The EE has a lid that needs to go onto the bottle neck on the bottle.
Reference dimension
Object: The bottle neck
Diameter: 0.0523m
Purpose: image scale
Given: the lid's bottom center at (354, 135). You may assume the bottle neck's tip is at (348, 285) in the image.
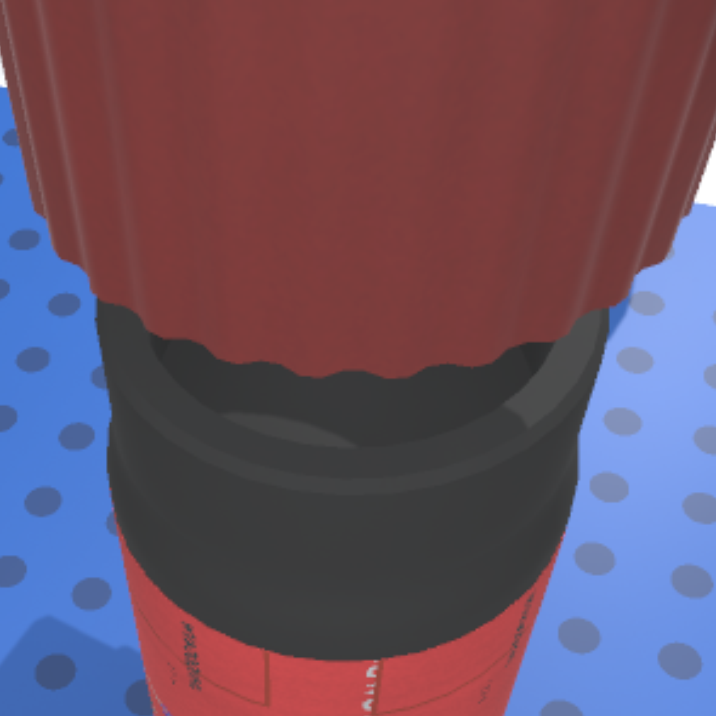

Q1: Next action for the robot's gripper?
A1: Move the lid 1.4 mm closer to the camera. Then slide it straight on.
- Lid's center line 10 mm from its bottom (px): (360, 32)
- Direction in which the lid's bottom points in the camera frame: [0.05, 0.55, 0.83]
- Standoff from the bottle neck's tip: 16.8 mm
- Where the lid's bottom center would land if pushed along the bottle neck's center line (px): (346, 276)
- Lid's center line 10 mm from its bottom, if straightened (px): (360, 32)
